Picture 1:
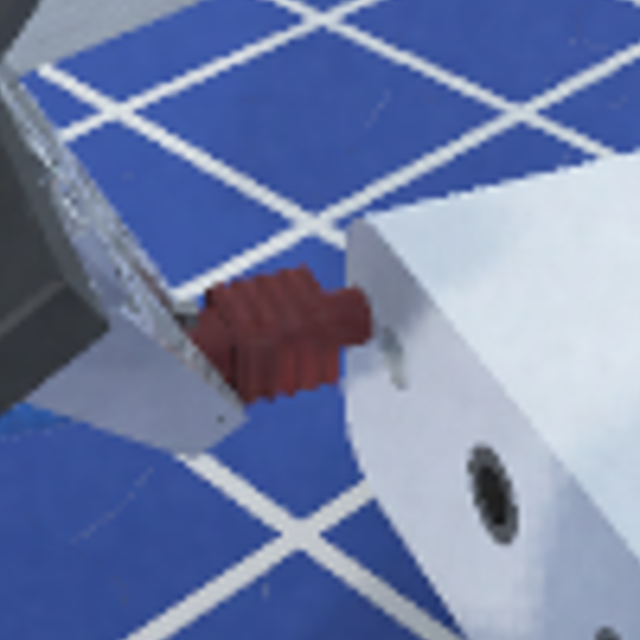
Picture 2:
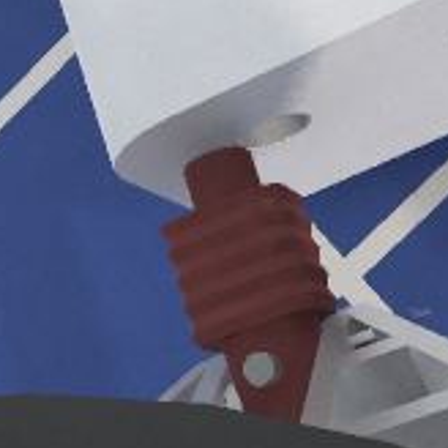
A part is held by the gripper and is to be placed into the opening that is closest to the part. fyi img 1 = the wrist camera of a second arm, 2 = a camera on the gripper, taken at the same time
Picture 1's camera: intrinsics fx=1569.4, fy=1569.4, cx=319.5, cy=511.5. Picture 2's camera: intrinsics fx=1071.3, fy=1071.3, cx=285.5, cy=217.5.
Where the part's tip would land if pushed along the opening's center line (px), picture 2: (212, 149)
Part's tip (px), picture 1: (363, 314)

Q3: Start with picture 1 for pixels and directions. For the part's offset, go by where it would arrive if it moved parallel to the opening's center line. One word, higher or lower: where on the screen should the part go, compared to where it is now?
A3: lower

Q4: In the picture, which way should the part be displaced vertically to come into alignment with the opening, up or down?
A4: Down
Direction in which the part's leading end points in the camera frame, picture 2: [-0.30, -0.92, 0.26]
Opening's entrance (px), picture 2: (274, 131)
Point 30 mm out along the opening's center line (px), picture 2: (380, 420)

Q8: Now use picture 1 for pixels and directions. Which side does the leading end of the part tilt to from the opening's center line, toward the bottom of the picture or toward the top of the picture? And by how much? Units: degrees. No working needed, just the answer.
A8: 1 degree down
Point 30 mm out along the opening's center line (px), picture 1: (148, 423)
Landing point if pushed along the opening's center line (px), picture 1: (373, 311)
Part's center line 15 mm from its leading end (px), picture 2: (261, 305)

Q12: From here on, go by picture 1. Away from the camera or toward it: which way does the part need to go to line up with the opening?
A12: toward

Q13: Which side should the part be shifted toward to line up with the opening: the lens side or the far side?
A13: the lens side
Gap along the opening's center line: 1 mm
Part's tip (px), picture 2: (216, 161)
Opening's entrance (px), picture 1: (393, 358)

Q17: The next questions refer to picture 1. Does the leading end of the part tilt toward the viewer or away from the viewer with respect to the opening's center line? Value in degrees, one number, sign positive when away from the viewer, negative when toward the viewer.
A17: -1

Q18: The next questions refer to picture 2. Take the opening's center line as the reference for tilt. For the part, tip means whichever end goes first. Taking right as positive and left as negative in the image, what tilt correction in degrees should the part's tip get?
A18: -2°
